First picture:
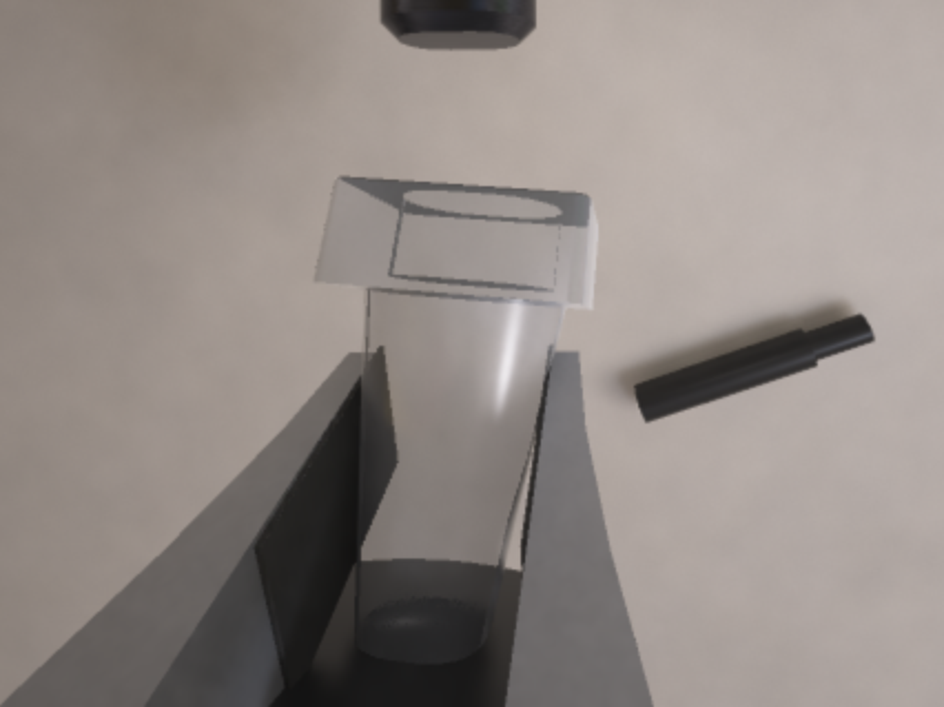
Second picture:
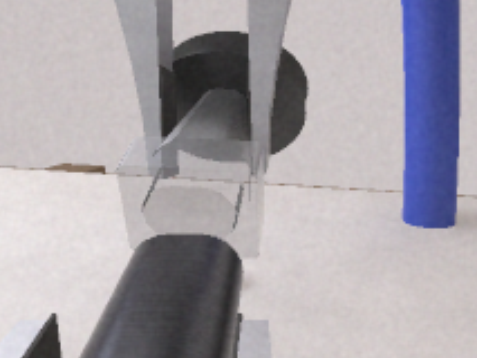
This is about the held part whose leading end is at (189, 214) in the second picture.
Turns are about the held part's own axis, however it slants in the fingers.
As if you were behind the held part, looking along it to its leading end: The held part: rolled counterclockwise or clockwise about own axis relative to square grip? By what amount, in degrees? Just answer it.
counterclockwise, 2°
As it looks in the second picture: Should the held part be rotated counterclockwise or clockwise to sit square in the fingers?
counterclockwise
